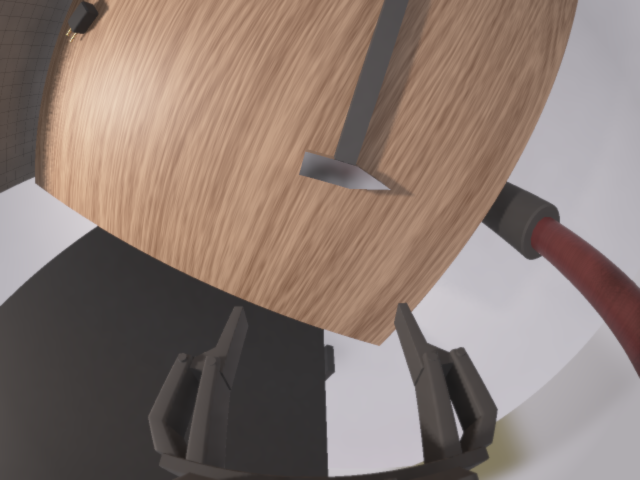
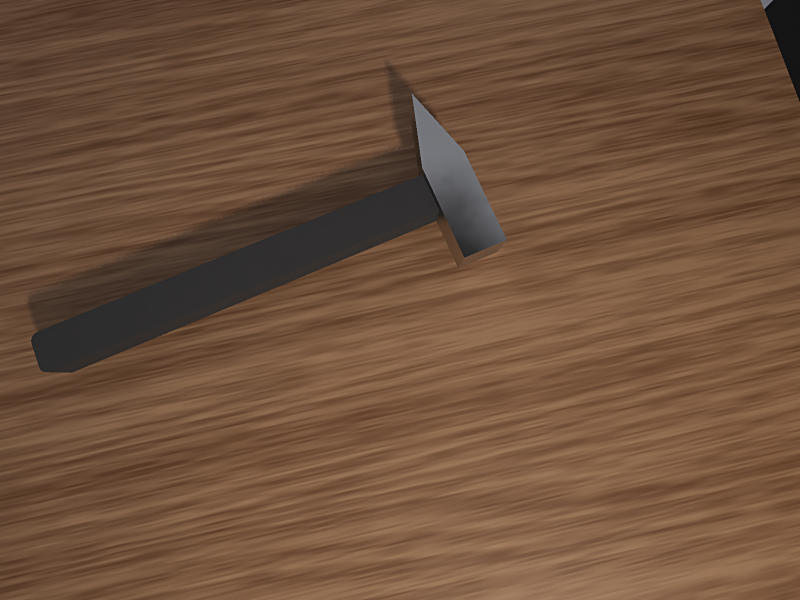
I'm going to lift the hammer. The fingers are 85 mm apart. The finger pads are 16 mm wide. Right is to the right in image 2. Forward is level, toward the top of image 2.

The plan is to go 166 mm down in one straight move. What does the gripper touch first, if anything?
The table
